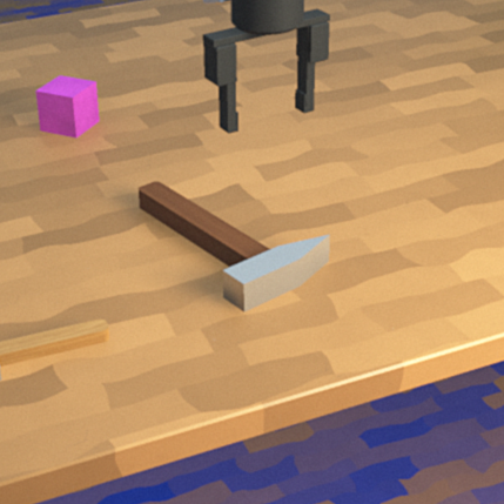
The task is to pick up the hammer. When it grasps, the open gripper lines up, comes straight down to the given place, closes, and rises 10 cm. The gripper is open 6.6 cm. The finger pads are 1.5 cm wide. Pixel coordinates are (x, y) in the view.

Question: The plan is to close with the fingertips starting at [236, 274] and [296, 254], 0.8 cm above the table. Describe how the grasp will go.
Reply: It's held firmly, and lifts cleanly.
